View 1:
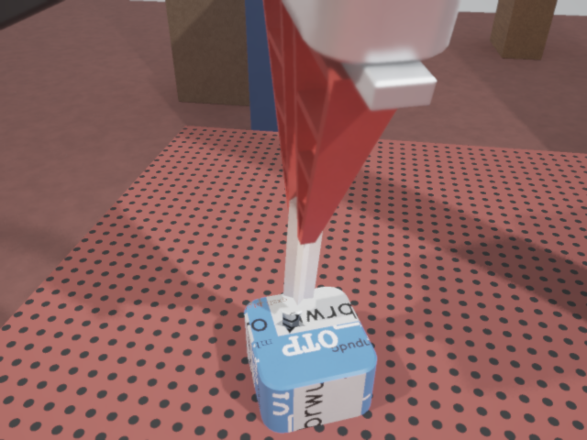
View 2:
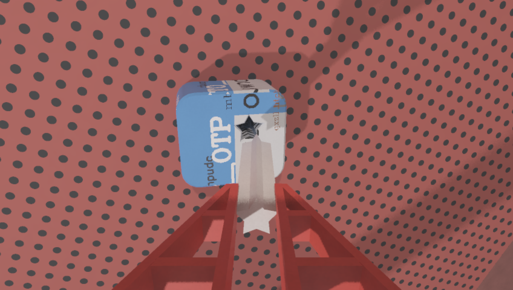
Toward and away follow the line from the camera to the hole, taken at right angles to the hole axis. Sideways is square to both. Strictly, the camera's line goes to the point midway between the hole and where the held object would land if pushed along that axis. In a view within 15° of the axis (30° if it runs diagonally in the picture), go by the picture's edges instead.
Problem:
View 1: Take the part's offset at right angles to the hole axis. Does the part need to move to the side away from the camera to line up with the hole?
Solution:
No
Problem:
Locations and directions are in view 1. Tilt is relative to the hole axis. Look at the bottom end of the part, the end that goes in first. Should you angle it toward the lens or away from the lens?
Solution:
toward
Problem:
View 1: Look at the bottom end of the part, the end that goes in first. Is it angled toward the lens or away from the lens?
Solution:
away
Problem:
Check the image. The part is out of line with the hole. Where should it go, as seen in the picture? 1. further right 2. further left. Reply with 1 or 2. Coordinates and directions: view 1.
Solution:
2
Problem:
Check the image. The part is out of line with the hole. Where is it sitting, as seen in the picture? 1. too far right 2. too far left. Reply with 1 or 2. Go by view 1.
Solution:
1
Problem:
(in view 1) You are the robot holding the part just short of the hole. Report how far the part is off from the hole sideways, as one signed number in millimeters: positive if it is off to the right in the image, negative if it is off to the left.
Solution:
+3.6 mm
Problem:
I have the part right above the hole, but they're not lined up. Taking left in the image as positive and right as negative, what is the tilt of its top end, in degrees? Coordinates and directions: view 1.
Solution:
-3°
